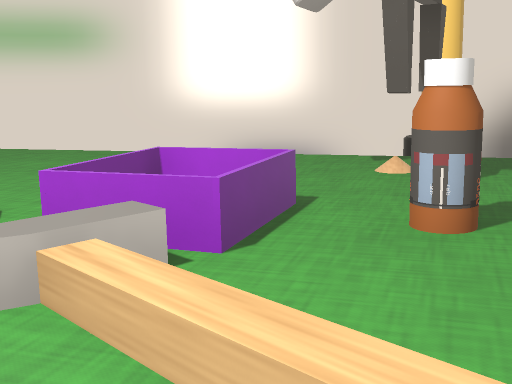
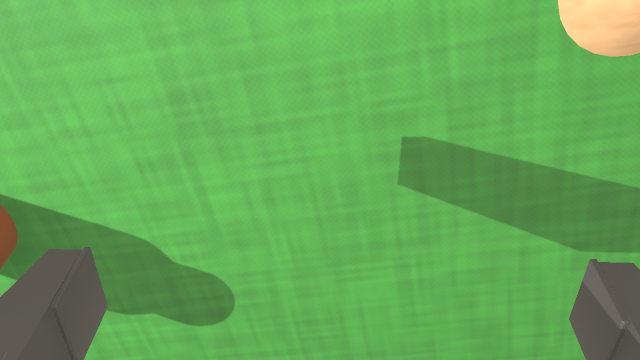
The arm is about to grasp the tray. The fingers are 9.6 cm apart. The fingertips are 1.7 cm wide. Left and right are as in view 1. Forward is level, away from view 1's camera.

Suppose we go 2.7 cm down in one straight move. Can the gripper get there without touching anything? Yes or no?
Yes
